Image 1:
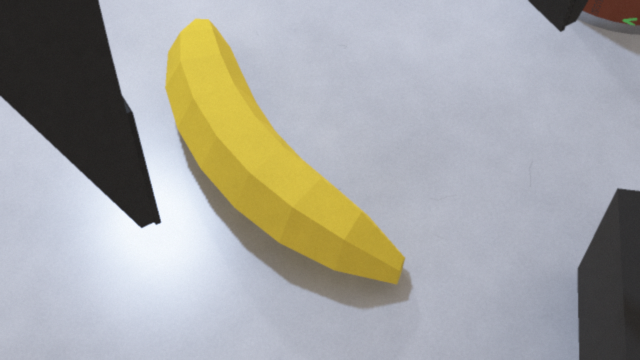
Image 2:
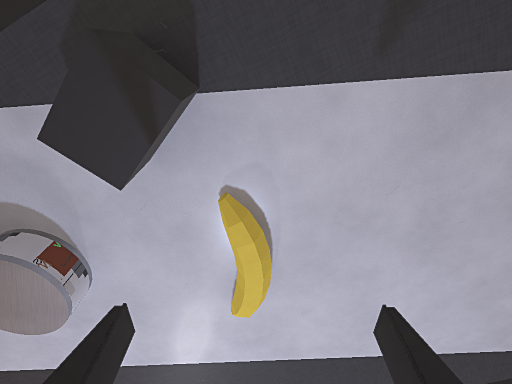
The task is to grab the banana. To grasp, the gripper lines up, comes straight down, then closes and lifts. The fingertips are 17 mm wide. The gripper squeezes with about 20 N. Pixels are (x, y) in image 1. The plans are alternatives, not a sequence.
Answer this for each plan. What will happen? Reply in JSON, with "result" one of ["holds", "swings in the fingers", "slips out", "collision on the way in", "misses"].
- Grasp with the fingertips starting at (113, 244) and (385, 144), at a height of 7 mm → {"result": "holds"}
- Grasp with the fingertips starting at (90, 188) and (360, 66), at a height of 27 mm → {"result": "misses"}
